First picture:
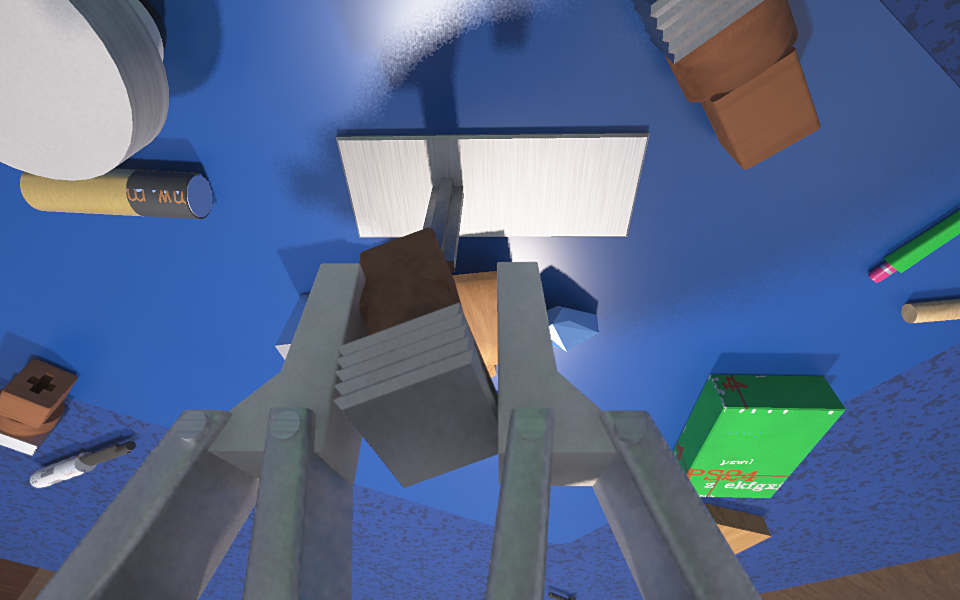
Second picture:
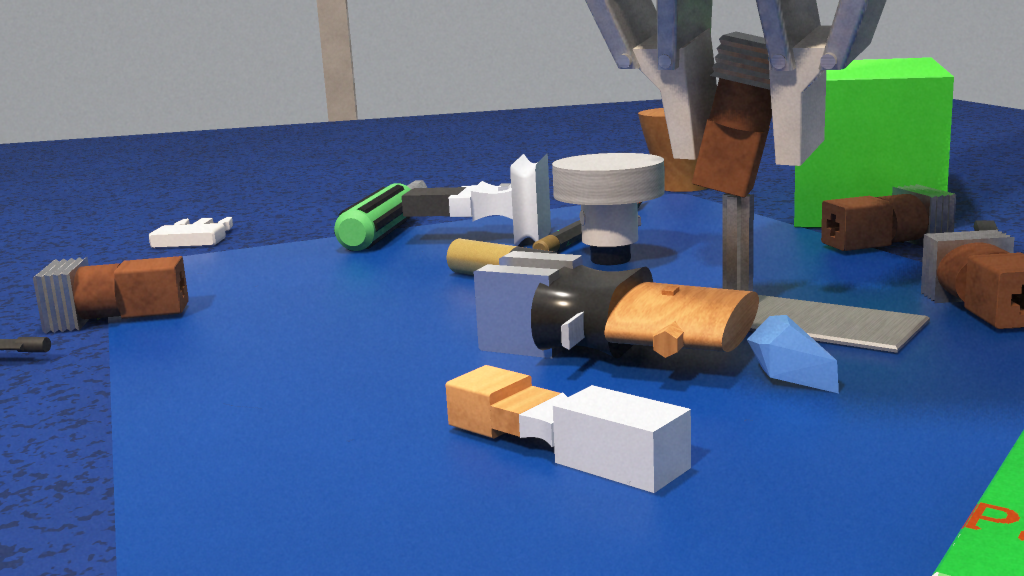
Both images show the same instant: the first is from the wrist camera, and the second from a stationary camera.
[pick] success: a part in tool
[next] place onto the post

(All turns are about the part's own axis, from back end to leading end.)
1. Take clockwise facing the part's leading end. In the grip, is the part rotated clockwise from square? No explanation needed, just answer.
yes
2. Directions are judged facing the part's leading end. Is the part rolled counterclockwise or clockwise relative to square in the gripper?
clockwise
